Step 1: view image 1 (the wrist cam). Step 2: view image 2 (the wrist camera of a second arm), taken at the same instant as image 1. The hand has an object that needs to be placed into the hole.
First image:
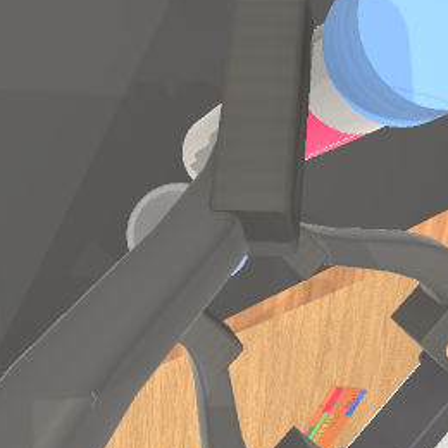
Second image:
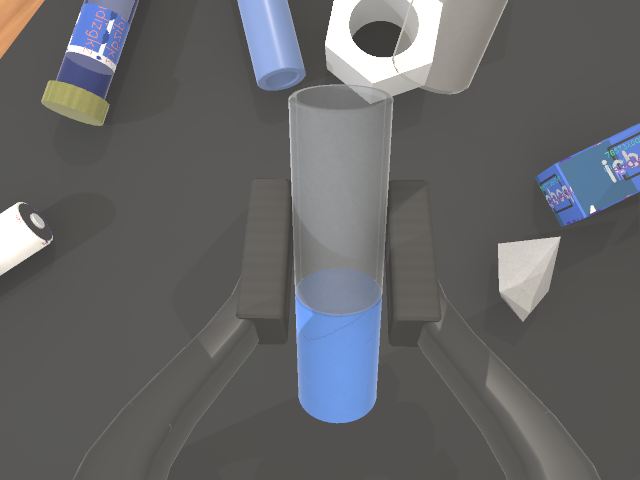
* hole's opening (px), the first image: [177, 232]
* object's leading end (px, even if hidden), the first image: [220, 153]
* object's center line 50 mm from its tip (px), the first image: [306, 102]
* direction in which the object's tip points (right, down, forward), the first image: [-0.40, 0.22, 0.89]
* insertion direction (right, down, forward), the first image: [-0.08, 0.20, 0.98]
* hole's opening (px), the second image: [340, 96]
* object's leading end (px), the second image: [429, 75]
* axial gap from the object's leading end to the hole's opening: 2.9 mm
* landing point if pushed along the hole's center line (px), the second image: [427, 91]
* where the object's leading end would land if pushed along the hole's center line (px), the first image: [221, 155]
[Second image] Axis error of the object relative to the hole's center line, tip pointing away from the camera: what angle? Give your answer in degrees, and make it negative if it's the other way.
12
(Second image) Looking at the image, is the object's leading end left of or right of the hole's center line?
right
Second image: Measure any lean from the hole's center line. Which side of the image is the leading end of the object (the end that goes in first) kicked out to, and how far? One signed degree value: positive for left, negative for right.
15°
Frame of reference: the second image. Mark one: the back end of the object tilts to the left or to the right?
right
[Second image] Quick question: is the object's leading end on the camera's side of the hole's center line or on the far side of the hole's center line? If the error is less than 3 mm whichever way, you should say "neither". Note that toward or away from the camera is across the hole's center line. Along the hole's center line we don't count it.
far side
